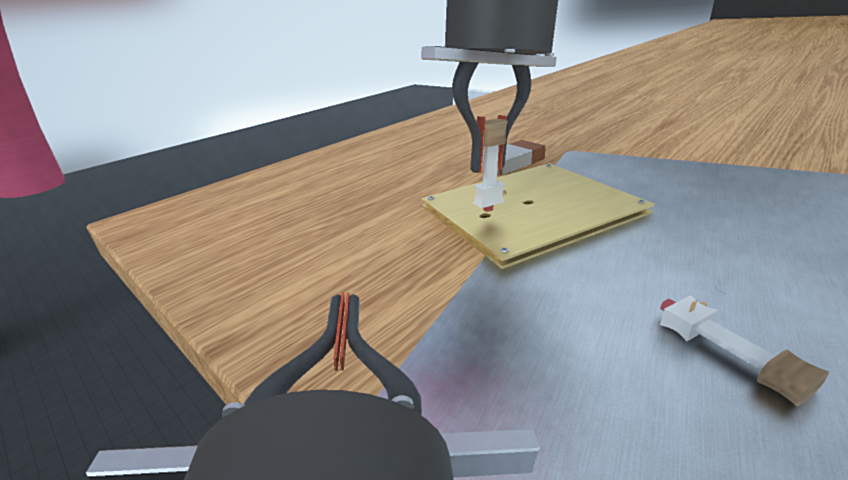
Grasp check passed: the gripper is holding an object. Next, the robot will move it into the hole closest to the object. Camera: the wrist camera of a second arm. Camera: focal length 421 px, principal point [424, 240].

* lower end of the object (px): [488, 209]
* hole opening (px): [485, 215]
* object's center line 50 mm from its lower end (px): [492, 132]
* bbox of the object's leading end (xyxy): [483, 208, 493, 211]
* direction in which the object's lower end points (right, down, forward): [0.02, 0.88, 0.47]
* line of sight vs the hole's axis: 63.5 degrees
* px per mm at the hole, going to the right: 1.5
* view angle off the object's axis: 66.3 degrees
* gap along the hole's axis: 5.5 mm
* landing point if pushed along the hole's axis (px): [488, 217]
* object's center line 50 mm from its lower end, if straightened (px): [488, 132]
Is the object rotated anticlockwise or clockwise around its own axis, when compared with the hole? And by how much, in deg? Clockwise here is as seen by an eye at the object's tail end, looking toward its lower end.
Can't tell exactly from this view: probably between 35.0 degrees clockwise and 8.0 degrees anticlockwise. I'd look again from closer, or from another side.
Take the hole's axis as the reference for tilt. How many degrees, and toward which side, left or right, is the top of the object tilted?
2.5 degrees, right
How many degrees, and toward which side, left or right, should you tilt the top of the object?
2.5 degrees, left
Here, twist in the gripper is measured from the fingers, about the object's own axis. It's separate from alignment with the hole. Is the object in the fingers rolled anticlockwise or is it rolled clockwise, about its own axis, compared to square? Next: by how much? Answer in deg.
Unclear from this view: somewhere between 27.0 degrees clockwise and 17.0 degrees anticlockwise. A closer look or another angle would help.
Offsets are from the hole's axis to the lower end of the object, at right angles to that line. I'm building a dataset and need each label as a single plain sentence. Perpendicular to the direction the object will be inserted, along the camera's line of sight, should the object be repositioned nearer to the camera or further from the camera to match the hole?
It should be repositioned further from the camera.
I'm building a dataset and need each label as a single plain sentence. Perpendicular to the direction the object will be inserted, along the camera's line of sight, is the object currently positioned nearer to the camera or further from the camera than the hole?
It is positioned nearer to the camera.
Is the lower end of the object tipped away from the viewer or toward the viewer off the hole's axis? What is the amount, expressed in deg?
toward, 2.0 degrees
